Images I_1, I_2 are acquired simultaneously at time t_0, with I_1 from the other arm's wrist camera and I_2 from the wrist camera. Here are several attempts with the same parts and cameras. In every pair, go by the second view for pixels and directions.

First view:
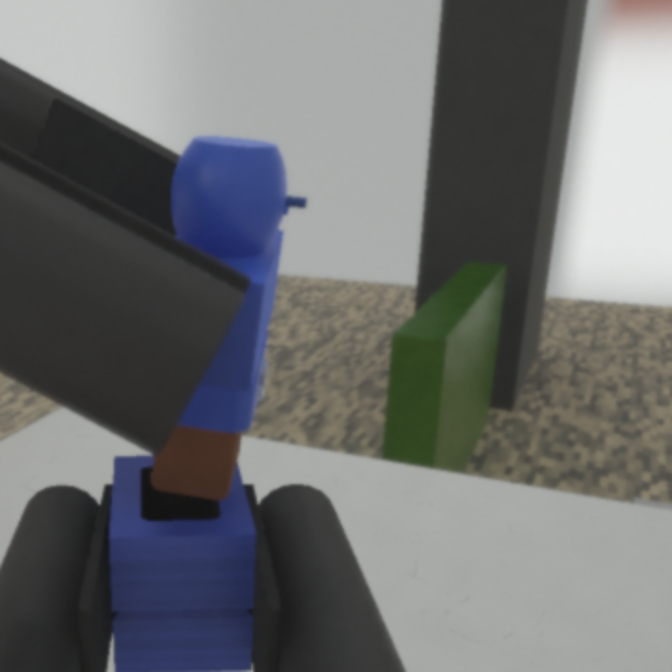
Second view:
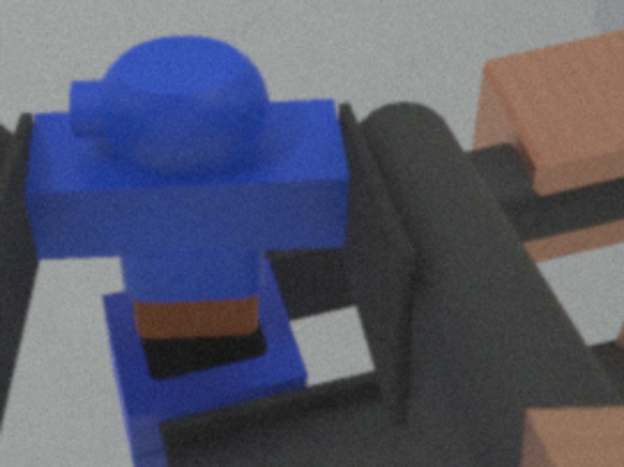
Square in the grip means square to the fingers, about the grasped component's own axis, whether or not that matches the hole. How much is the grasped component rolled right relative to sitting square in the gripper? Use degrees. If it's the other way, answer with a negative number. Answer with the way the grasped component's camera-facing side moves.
0

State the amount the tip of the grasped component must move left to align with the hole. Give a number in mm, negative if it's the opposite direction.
-1

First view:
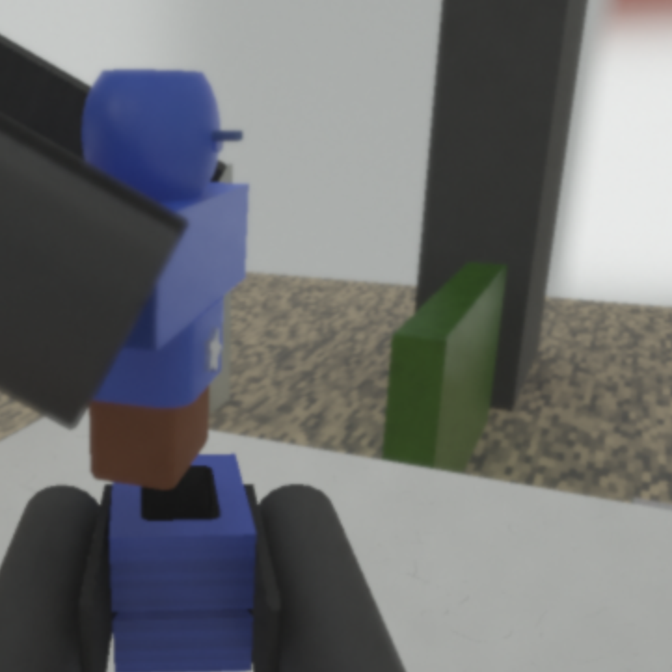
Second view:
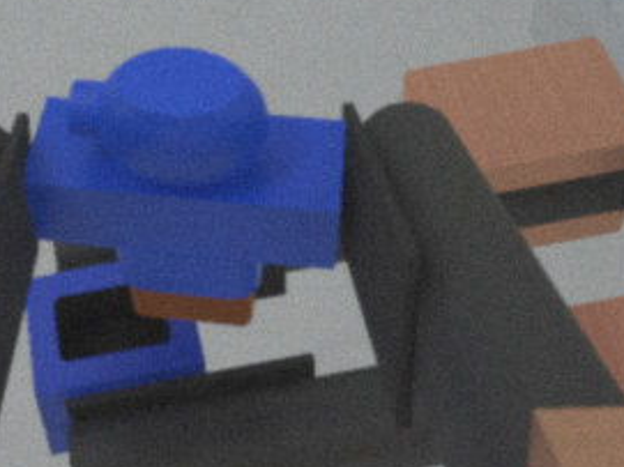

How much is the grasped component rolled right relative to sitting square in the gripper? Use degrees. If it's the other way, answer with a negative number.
-10

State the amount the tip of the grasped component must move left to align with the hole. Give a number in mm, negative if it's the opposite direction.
13
